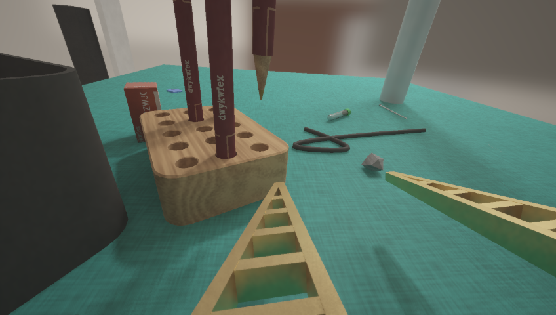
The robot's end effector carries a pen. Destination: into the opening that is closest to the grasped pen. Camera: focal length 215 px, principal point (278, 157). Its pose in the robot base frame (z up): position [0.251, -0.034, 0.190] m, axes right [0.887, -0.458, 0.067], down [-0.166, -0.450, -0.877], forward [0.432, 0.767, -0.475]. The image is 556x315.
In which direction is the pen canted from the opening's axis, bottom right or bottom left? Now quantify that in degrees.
0°
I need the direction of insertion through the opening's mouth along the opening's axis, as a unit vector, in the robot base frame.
[0.00, 0.00, -1.00]
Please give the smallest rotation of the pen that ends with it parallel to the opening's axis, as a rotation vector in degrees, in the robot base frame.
[0, 0, 0]
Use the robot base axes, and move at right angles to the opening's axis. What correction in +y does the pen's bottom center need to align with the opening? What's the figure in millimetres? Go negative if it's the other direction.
0.0
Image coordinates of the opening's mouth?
(259, 146)
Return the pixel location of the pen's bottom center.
(261, 99)
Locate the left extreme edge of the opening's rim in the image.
(250, 146)
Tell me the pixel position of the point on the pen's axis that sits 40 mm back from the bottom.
(263, 13)
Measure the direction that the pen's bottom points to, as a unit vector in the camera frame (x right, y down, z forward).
[-0.07, 0.87, 0.48]
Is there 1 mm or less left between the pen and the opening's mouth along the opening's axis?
No
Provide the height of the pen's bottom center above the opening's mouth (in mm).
29.0 mm
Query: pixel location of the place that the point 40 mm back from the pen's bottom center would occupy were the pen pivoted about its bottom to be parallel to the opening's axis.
(263, 13)
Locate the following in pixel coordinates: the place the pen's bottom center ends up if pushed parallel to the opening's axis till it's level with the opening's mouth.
(259, 146)
